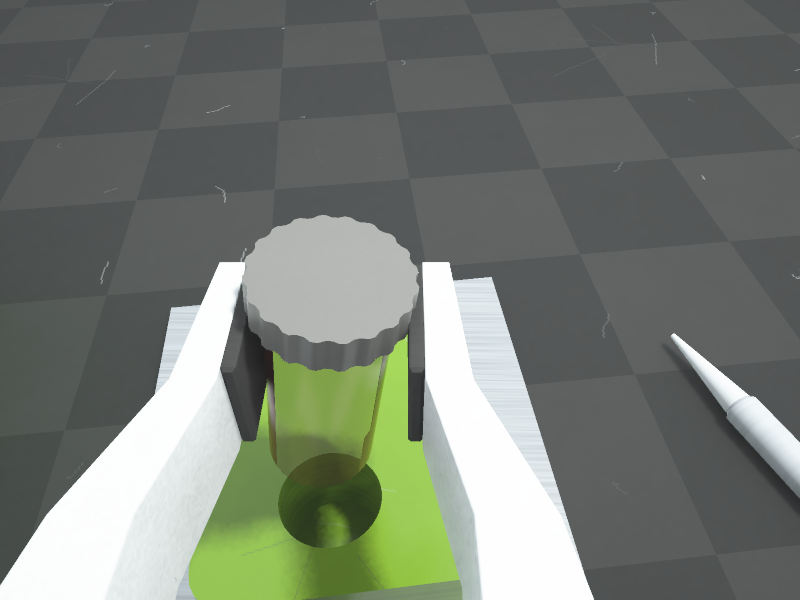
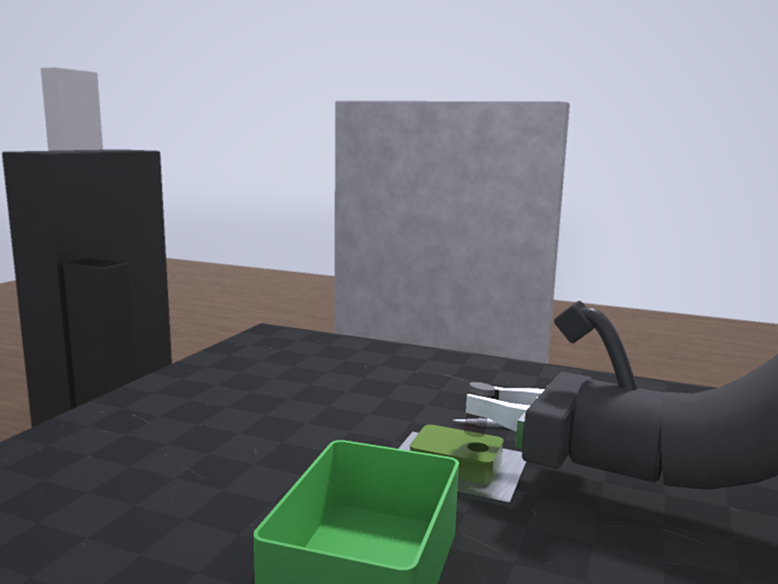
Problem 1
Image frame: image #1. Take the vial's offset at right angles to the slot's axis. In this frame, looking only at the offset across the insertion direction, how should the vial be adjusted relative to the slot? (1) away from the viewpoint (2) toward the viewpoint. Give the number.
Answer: 2

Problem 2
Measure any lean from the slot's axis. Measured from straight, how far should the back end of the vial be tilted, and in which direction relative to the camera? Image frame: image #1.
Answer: 5.9°, away from the camera

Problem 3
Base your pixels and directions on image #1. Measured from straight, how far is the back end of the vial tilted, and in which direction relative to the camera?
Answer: 5.9°, toward the camera

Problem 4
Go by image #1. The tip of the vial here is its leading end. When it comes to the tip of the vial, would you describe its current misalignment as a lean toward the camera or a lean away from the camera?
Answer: Away

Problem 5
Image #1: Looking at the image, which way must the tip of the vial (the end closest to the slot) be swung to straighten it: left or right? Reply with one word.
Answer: right
